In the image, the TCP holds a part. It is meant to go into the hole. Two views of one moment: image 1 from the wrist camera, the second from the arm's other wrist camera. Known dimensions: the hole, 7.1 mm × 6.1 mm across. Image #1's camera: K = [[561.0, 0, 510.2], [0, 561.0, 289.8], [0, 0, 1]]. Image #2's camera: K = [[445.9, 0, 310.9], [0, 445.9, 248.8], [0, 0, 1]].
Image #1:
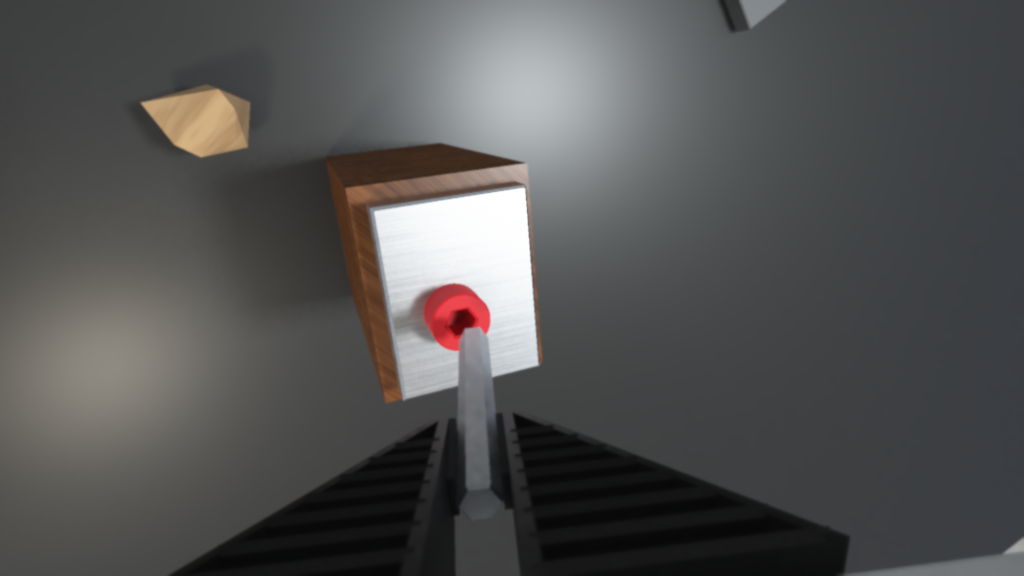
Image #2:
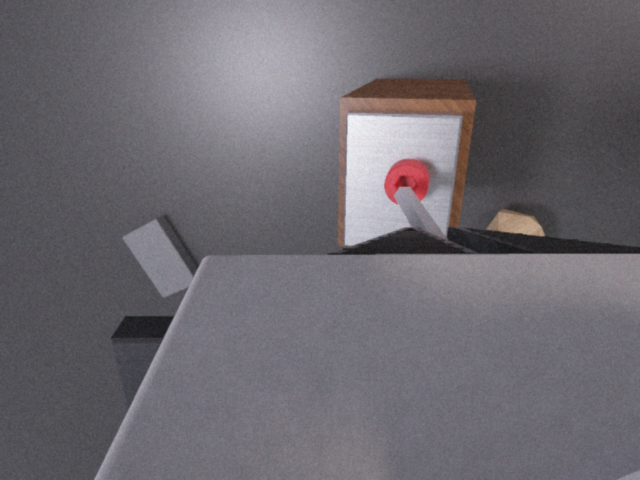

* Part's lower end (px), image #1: (473, 338)
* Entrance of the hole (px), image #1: (461, 323)
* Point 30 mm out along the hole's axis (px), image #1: (506, 379)
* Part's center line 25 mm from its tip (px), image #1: (476, 399)
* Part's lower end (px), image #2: (403, 195)
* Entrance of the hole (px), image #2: (405, 186)
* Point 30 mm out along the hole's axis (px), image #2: (397, 218)
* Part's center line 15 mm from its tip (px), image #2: (414, 212)
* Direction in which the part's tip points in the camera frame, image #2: [-0.01, -0.42, 0.91]
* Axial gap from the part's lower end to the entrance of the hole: 9.8 mm
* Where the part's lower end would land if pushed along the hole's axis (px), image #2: (406, 186)
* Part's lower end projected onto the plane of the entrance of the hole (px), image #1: (461, 323)

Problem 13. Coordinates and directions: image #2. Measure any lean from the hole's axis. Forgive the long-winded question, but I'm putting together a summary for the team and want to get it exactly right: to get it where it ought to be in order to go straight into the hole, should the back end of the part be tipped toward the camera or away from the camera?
Away

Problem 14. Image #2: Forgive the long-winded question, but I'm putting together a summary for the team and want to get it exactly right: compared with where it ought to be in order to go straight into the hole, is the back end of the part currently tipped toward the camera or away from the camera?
Toward

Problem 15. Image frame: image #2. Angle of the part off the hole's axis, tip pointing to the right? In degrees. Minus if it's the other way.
-15.4

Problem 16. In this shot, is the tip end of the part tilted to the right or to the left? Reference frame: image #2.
It's tilted to the left.

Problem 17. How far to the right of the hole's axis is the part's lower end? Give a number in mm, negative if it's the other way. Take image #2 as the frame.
0.1

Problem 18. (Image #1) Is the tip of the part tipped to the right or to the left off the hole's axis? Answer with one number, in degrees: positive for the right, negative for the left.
15.6

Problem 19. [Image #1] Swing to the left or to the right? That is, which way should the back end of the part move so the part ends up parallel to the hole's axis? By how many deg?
15.6 degrees right
